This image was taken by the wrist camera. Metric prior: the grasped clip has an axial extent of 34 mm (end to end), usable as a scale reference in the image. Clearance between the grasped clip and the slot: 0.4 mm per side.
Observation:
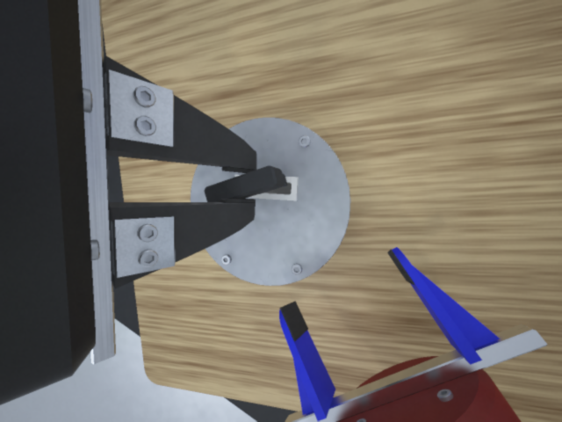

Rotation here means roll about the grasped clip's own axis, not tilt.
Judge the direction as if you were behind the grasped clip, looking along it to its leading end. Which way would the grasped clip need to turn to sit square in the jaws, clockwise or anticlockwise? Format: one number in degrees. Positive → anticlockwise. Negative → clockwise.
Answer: -19
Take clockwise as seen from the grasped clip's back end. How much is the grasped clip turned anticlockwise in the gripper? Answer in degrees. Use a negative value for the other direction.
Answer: 19
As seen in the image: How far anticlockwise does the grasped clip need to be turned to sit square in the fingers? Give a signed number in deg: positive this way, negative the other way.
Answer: -19
